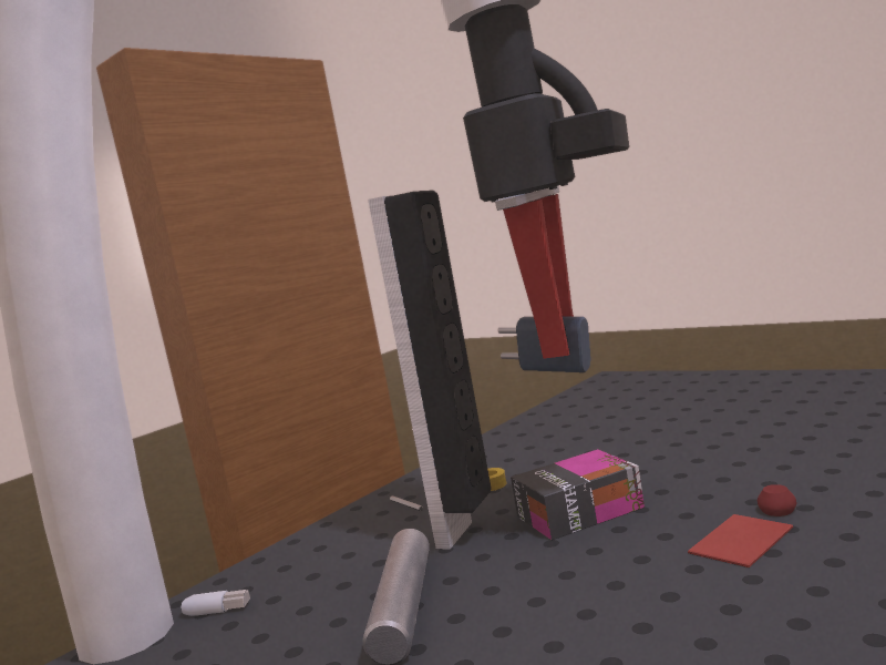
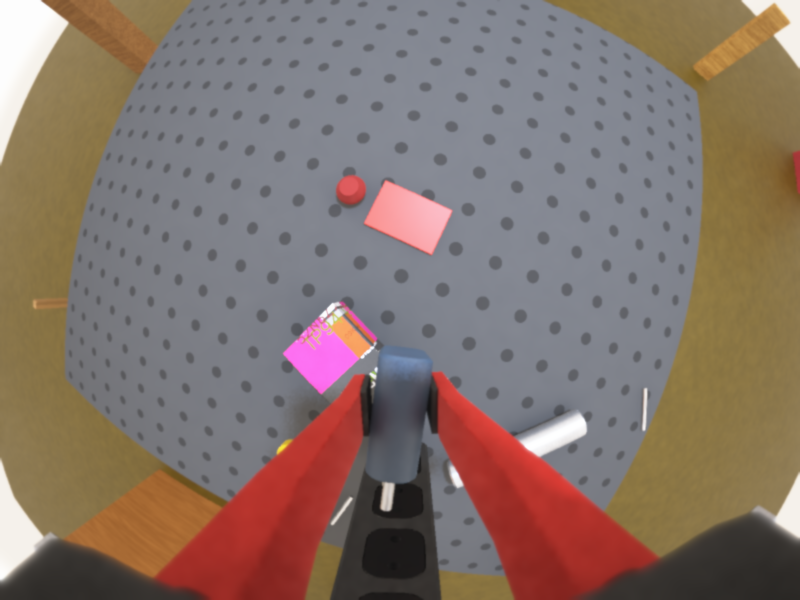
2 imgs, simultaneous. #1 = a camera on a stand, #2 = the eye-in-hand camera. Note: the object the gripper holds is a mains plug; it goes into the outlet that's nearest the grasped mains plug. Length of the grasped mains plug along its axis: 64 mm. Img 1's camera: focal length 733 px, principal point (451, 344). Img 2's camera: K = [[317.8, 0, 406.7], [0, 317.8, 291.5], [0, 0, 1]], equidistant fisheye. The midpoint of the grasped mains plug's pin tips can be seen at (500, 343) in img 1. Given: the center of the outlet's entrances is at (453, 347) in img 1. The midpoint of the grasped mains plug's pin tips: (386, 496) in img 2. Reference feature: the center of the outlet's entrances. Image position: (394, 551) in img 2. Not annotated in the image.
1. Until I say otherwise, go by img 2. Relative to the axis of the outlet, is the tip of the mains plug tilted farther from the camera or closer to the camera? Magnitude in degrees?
5.0° closer
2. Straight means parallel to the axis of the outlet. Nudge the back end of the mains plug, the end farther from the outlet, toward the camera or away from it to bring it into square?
Toward the camera
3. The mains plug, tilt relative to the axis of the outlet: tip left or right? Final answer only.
Left
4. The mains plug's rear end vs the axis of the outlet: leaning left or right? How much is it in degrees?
7.5° right
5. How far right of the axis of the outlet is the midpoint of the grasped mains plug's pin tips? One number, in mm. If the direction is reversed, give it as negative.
-2.9
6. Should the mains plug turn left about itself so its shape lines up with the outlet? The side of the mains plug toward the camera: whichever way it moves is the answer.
Yes
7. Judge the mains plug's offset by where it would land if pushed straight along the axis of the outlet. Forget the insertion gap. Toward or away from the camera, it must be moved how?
Toward the camera
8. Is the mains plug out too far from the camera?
Yes
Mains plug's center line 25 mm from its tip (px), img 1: (532, 343)
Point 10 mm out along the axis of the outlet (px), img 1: (465, 346)
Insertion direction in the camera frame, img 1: [-0.91, 0.10, 0.41]
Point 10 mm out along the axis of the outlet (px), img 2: (394, 538)
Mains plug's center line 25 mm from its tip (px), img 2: (392, 445)
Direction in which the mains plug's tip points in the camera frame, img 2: [-0.13, 0.99, -0.08]
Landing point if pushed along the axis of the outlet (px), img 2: (388, 550)
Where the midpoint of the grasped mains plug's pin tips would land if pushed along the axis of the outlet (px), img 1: (455, 348)
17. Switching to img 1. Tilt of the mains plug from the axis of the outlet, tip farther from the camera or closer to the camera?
Farther
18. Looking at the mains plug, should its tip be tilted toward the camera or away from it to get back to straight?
toward
